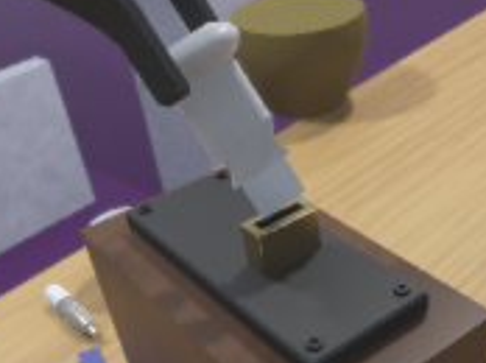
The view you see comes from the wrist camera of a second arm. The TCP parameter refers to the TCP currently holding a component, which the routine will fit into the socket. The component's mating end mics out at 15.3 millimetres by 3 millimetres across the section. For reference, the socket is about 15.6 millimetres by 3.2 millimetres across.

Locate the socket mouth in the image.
x=279, y=215
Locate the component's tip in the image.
x=283, y=204
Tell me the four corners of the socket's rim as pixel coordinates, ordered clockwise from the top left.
x=255, y=223, x=296, y=203, x=302, y=207, x=261, y=228
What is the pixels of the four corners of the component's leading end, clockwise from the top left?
x=262, y=217, x=303, y=190, x=305, y=191, x=264, y=219
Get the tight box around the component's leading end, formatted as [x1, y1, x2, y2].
[262, 190, 305, 219]
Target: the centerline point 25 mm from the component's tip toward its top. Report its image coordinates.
x=237, y=131
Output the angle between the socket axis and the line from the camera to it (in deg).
57.6
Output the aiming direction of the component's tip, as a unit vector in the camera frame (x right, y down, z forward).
[0.52, 0.79, 0.34]
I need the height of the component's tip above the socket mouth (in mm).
3.9
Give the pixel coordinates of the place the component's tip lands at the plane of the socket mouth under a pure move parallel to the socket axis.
x=285, y=215
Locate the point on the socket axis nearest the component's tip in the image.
x=277, y=204
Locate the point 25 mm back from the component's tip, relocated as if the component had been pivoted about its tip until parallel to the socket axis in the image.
x=273, y=127
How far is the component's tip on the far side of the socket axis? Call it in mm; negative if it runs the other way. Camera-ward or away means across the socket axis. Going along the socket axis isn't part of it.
-0.6
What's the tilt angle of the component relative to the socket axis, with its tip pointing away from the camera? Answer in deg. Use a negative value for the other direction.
-19.0
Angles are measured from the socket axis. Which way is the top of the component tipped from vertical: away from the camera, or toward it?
away
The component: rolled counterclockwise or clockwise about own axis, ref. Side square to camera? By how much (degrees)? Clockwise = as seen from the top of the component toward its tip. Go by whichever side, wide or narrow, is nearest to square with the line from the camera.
5.7° counterclockwise
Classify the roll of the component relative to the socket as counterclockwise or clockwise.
Clockwise
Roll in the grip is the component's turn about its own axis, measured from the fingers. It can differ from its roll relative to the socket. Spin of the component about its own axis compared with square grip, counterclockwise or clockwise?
Counterclockwise
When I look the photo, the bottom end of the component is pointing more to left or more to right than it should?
right
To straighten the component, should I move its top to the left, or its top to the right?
Top to the right
